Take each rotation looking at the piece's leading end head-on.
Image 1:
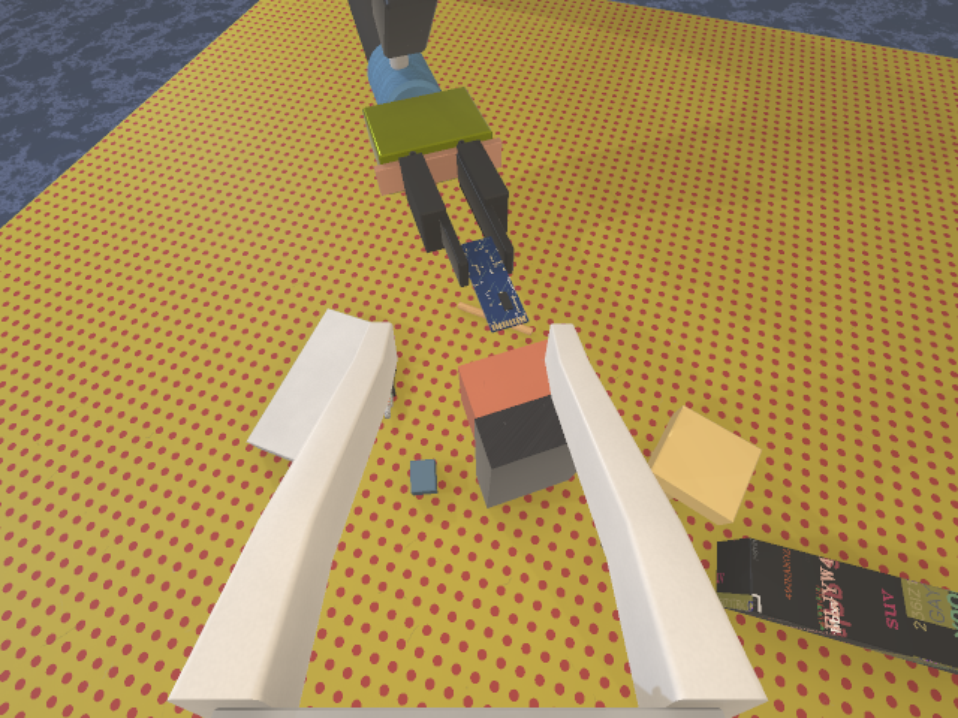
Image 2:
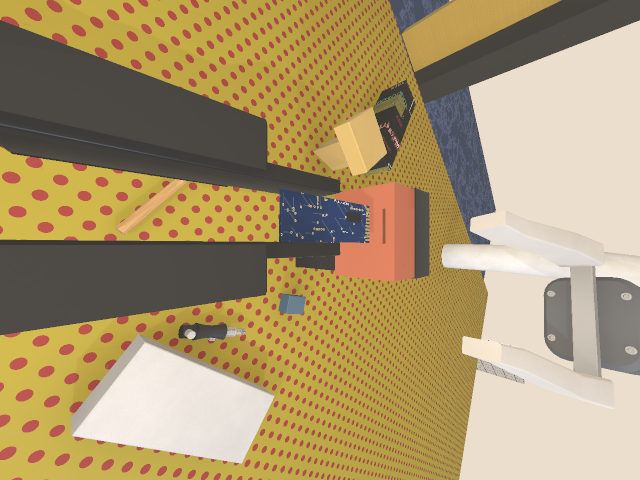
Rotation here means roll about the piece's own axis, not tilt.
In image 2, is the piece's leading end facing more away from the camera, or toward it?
away
